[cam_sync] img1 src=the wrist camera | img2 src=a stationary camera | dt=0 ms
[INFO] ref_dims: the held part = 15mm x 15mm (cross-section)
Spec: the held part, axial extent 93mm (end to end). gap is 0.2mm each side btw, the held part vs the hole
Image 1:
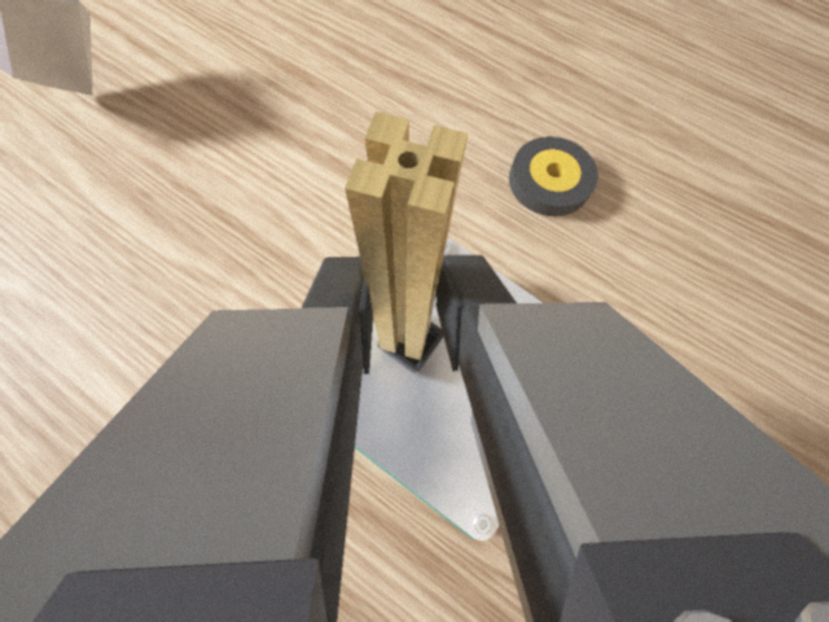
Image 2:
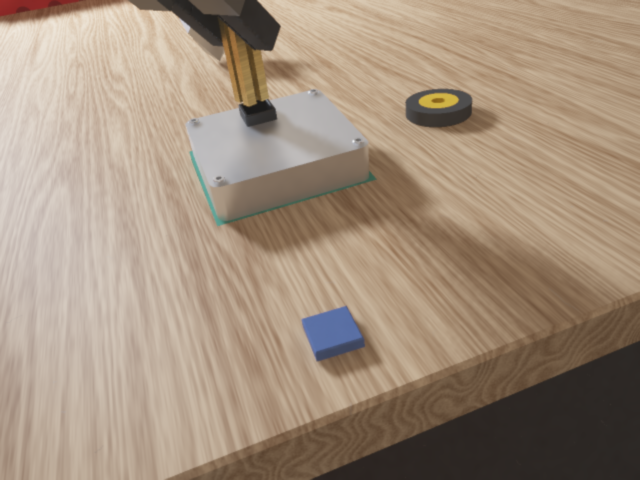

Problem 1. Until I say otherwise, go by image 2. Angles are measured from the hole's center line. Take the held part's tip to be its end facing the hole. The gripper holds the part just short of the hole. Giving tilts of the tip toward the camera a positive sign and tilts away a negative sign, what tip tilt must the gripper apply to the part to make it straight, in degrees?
-4.9°

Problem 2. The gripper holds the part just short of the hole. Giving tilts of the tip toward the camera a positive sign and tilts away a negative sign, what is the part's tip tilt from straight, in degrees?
+4.9°

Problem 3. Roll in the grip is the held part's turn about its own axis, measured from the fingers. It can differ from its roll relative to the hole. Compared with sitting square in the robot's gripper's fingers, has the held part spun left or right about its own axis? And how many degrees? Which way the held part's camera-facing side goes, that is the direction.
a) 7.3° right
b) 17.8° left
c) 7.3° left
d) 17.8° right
b

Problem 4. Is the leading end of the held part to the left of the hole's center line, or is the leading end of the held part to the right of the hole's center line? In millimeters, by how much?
2.0 mm left

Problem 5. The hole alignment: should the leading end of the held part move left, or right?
Right

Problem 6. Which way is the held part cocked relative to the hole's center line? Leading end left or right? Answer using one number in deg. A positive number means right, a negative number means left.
+0.9

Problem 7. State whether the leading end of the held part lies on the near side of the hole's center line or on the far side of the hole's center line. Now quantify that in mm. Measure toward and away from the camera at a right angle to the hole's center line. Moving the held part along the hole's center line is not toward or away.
1.7 mm to the far side

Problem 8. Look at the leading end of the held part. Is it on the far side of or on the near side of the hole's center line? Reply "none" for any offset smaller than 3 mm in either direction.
none

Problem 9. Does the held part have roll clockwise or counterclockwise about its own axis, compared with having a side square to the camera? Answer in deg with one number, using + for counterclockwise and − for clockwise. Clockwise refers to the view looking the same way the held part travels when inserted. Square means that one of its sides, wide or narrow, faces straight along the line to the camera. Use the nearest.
+30.8

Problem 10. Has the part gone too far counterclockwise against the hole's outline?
Yes
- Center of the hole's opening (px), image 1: [412, 337]
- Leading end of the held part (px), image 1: [405, 334]
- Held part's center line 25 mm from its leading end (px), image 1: [406, 311]
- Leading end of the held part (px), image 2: [252, 99]
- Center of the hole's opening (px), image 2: [256, 106]
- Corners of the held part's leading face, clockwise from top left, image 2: [235, 101], [255, 93], [269, 98], [248, 106]
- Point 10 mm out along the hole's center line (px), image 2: [254, 91]
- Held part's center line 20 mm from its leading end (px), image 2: [245, 66]
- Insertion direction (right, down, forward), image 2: [0.09, 0.76, 0.64]
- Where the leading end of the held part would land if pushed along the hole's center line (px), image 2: [253, 105]
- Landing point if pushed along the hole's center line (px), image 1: [405, 337]
